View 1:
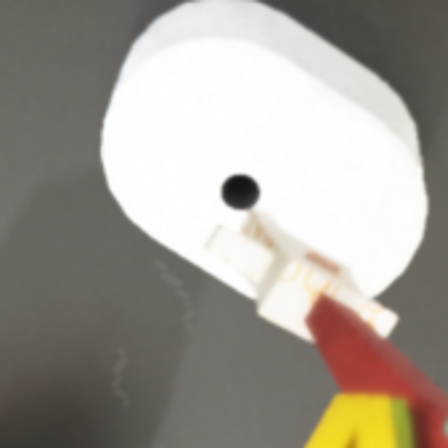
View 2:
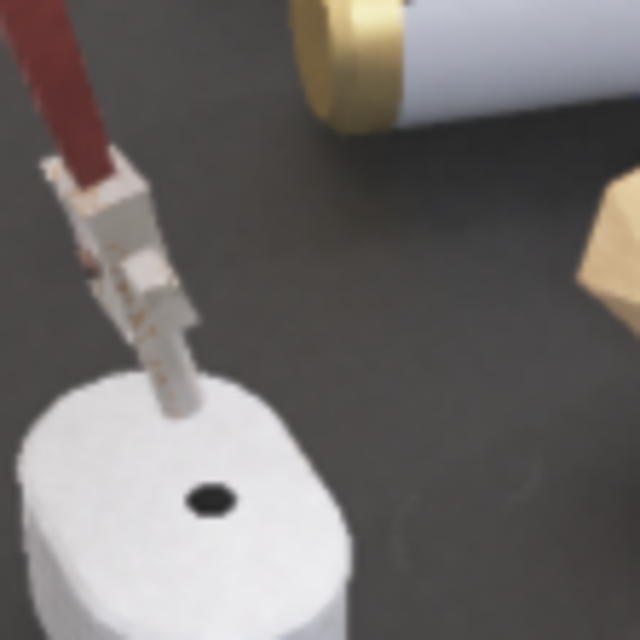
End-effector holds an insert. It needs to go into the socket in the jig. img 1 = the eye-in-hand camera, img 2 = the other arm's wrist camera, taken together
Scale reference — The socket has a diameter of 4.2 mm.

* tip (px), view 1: (256,226)
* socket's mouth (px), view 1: (240,192)
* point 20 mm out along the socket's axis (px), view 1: (230,280)
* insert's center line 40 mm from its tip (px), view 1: (410,416)
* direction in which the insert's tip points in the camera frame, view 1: [-0.29, -0.40, 0.87]
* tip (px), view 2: (184,407)
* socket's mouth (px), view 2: (211,500)
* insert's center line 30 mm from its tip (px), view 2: (51,68)
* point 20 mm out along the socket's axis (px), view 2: (205,305)
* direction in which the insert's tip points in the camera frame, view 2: [0.29, 0.78, 0.55]
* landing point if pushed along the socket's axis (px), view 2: (187,495)
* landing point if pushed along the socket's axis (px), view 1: (260,187)

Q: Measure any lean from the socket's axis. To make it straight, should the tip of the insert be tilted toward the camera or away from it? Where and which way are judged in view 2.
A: The tip should be tilted 8° away from the camera.

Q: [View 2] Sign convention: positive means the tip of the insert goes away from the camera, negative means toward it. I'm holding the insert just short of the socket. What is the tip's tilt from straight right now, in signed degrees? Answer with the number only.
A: -8

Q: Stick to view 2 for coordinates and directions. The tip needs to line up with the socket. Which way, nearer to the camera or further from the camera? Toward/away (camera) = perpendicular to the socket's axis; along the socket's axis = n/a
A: nearer

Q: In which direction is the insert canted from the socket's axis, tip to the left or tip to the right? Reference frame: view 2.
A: right

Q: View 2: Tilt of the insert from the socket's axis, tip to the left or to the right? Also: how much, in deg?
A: right, 16°

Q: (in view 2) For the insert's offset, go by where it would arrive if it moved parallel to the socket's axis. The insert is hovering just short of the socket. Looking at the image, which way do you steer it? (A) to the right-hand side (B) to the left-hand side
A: A

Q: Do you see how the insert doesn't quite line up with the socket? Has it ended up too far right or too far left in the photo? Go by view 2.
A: It's ended up too far left.
